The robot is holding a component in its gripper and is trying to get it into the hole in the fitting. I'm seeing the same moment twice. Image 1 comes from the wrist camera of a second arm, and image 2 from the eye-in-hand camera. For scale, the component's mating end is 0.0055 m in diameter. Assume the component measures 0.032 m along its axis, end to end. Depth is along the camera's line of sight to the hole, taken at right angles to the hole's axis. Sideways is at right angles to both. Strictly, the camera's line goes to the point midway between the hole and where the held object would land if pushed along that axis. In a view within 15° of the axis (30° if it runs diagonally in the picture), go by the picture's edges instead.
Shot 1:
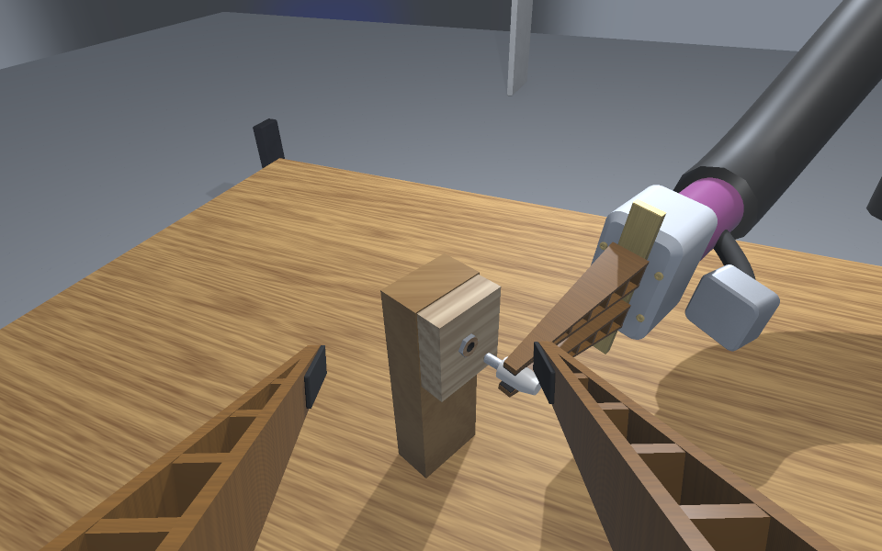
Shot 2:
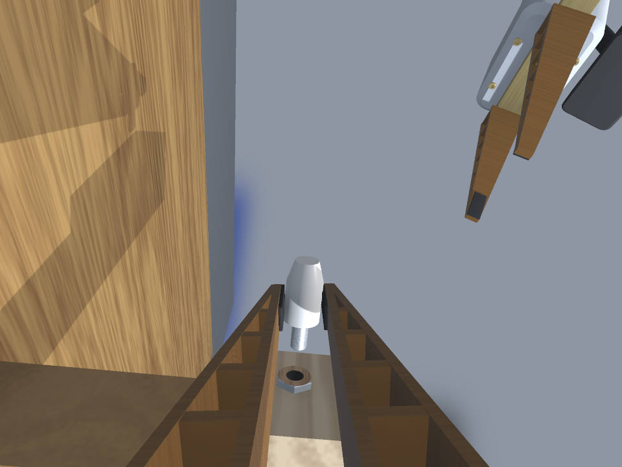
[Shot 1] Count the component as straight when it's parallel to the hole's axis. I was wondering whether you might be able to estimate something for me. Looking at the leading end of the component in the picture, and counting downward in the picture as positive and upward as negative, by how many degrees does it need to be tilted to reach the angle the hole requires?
-2°
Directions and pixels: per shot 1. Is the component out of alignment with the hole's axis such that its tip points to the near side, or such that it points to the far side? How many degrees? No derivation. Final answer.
near side, 3 deg
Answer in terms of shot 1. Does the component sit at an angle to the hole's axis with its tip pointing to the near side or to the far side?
near side
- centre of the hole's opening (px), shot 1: x=470, y=347
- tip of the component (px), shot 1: x=485, y=356
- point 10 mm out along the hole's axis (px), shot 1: x=485, y=356
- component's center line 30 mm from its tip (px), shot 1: x=535, y=386
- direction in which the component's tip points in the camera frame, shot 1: [-0.75, -0.39, 0.54]
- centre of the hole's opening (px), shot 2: x=294, y=375
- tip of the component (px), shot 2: x=298, y=347
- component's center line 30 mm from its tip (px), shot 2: x=306, y=265
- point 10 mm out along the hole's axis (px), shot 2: x=298, y=349
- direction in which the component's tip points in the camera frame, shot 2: [-0.10, 0.95, 0.28]
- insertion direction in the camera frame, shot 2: [-0.12, 0.97, 0.23]
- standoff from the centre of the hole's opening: 0.0106 m
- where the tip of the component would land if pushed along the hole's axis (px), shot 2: x=294, y=375
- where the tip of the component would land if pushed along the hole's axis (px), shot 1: x=470, y=347
